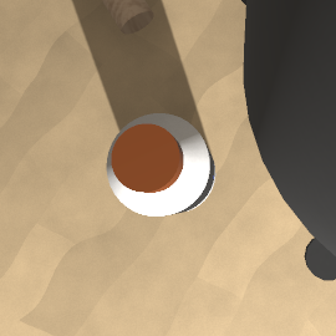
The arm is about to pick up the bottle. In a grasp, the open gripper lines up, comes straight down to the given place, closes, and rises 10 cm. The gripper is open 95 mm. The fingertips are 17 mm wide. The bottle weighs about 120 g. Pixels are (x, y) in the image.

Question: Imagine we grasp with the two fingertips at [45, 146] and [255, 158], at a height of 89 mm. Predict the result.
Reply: It's held firmly, and lifts cleanly.
